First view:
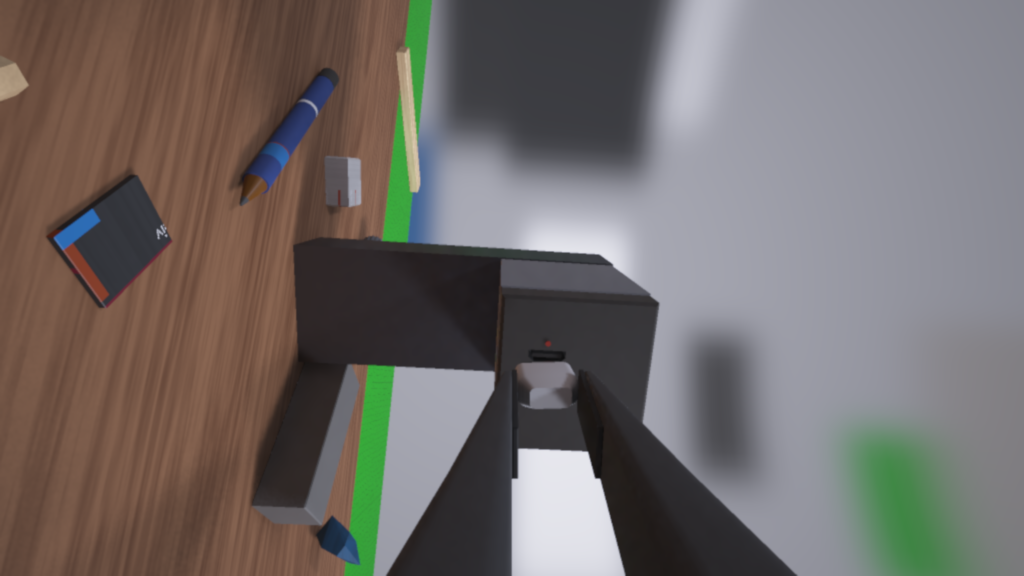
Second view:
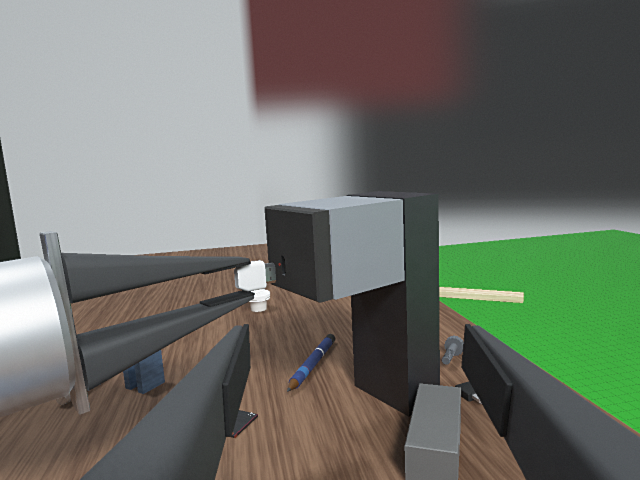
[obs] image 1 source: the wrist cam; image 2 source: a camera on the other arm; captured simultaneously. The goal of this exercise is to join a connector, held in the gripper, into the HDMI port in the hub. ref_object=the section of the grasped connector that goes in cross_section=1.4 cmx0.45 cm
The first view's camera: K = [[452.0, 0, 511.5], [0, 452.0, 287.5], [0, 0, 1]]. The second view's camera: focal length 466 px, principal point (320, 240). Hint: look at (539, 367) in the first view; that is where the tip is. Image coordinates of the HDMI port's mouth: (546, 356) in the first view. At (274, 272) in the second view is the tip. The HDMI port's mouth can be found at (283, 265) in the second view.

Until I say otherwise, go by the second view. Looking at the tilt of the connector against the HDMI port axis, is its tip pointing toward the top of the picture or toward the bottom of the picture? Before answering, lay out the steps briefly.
Tip at (274, 272)
20 mm back along its center line: (248, 276)
If it were straight, that would be at (249, 278)
The difference has a component of 1.5 px toward the top of the picture
At about 1.48 px/mm, that's 1.5 / 1.48 = 1.0 mm
Its back end leans asin(1.0 / 20) = 3° that way, so its tip points toward the bottom of the picture
Answer: down
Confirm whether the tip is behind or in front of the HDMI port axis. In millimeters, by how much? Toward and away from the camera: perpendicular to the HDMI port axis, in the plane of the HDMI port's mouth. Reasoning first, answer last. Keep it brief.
The second view: tip at (274, 272), HDMI port at (283, 265)
The first view: tip at (539, 367), HDMI port at (546, 356)
Let g be the gap along the axis, d the offset away from the second view's camera, and s the offset downward in the second view
s ≈ 3.5 mm
In the second view it looks 7.1 mm out along the axis: 0.87 g + 0.5 d = 7.1
In the first view it looks 3.2 mm out along the axis: 0.38 g - 0.92 d - 0.04 s = 3.2
Solving: g = 8.3 mm, d = -0.2 mm
Answer: 0.2 mm in front
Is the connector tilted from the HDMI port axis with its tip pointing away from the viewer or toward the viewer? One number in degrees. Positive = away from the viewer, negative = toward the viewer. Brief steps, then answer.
If it were straight, the connector would be seen about 62° from end-on
It's seen about 65° from end-on
Its back end leans 65 - 62 = 3° away from the viewer, so its tip points toward the viewer
Answer: -3
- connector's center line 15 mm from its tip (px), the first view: (545, 382)
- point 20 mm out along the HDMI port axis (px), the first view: (552, 378)
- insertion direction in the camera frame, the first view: [-0.02, -0.22, 0.97]
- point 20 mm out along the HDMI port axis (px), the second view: (258, 270)
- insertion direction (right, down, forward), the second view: [0.81, -0.15, 0.57]
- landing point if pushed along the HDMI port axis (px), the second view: (284, 270)
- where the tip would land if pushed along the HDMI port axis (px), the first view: (537, 358)
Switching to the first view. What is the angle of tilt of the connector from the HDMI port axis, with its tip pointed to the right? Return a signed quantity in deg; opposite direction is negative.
-3
